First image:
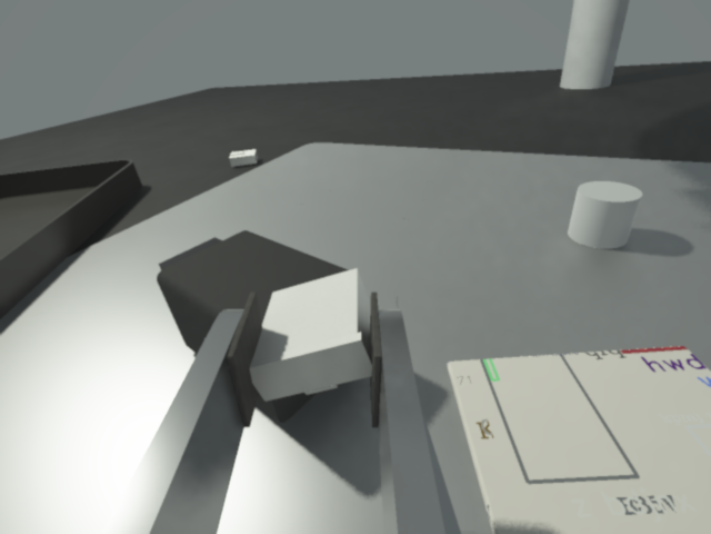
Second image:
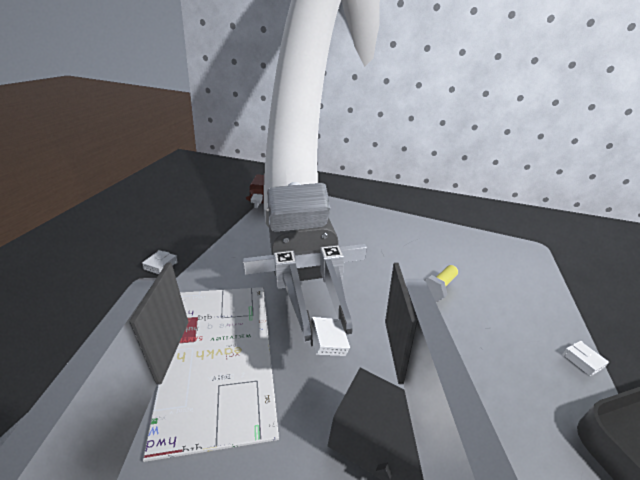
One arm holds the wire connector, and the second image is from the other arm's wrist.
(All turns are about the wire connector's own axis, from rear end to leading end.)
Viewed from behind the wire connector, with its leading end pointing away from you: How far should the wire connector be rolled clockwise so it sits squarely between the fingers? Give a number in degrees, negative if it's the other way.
18.8
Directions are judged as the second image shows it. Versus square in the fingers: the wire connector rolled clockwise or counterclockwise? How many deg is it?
clockwise, 18.8°
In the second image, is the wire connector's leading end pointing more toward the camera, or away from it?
toward
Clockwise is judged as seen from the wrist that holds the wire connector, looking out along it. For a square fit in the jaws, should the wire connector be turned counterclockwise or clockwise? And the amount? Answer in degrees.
clockwise, 18.8°
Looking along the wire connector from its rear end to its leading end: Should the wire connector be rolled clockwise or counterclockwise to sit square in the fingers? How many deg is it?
clockwise, 18.8°
